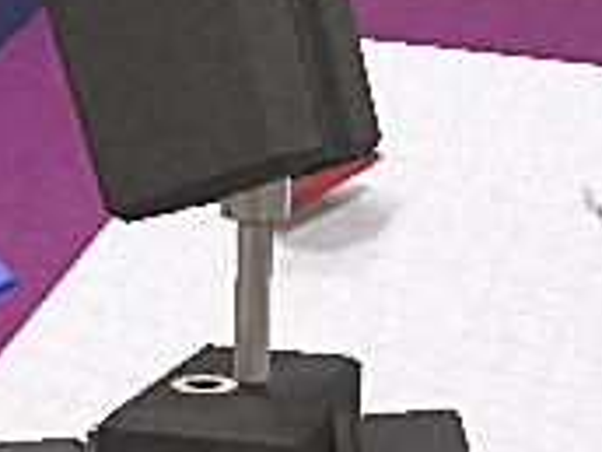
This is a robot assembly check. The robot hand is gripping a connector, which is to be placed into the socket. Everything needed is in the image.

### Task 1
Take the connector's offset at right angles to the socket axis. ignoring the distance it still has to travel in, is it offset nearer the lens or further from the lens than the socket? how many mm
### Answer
nearer the lens, 2.9 mm

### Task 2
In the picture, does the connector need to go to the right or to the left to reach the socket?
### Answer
It needs to go to the left.
